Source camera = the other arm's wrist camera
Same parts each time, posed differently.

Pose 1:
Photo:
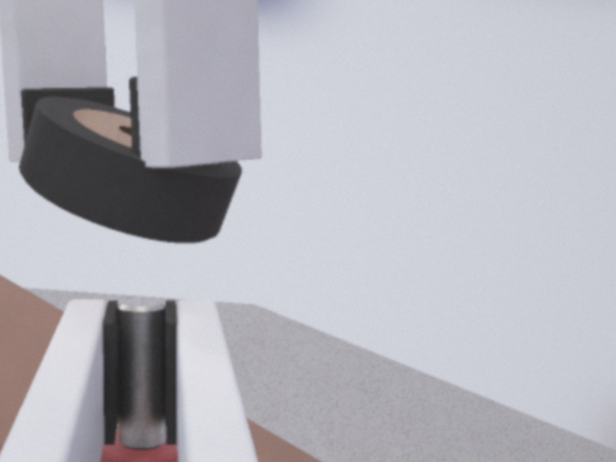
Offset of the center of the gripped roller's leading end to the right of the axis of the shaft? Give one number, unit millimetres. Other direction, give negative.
-4.0

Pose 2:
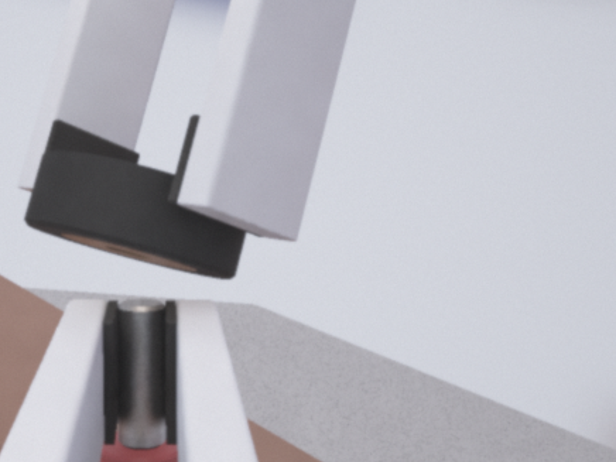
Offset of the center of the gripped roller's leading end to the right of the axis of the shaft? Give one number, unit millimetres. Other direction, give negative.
-2.3

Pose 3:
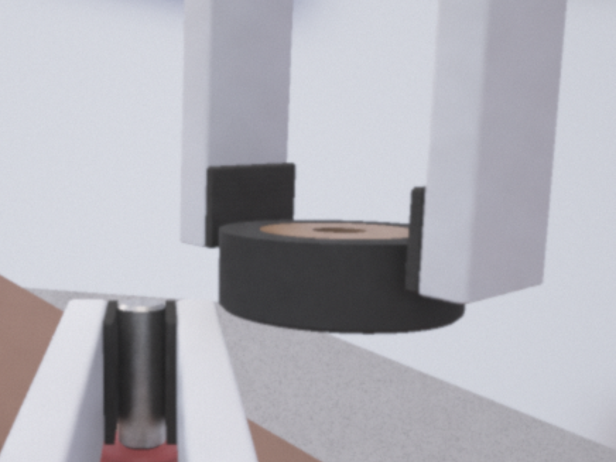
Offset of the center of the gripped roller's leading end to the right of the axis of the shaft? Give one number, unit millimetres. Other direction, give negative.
34.1

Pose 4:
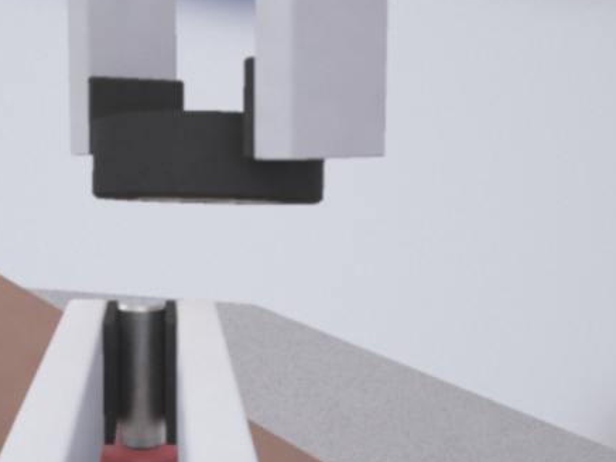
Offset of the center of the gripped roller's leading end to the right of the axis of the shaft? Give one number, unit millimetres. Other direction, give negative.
11.5

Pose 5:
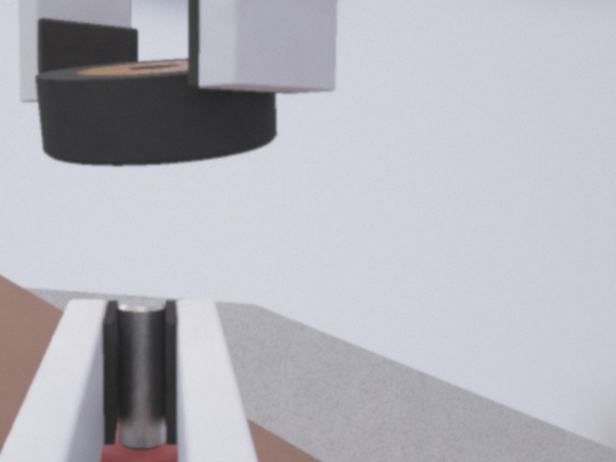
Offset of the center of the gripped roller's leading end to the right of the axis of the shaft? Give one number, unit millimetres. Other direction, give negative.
3.3

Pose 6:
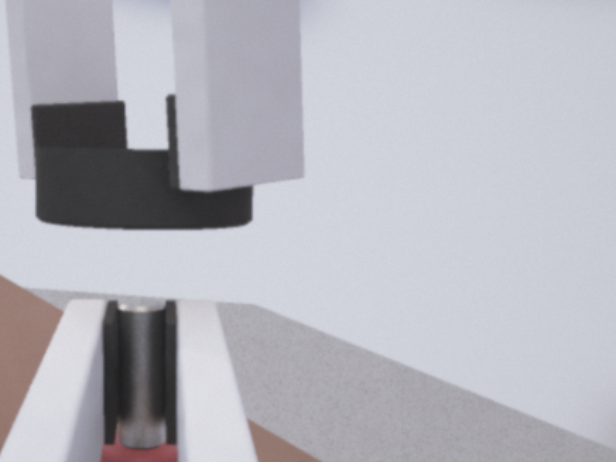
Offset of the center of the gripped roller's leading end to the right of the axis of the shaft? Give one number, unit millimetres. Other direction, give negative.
0.5

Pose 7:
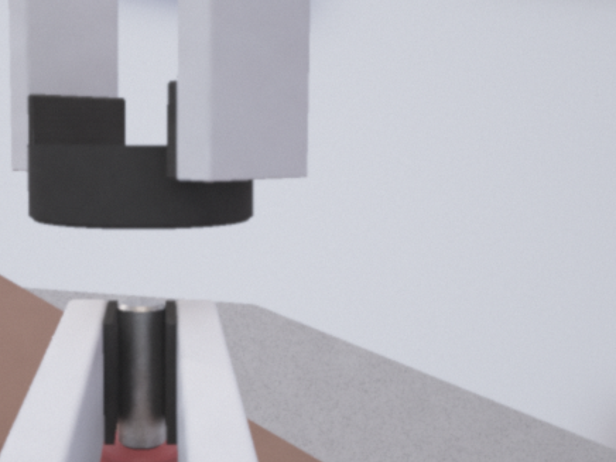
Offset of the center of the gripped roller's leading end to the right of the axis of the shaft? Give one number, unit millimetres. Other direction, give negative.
0.0

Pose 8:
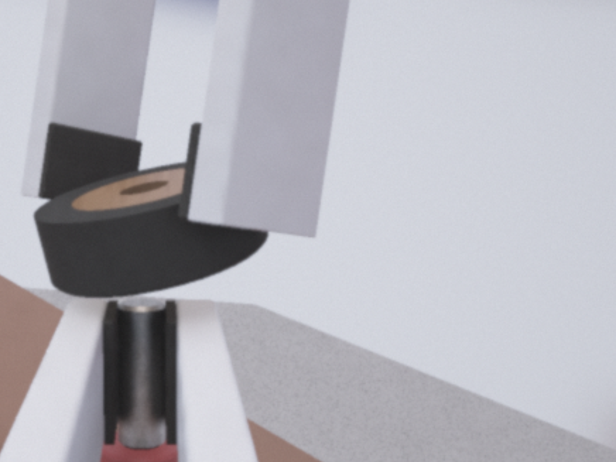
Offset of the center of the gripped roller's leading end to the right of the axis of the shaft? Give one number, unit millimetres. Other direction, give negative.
3.4
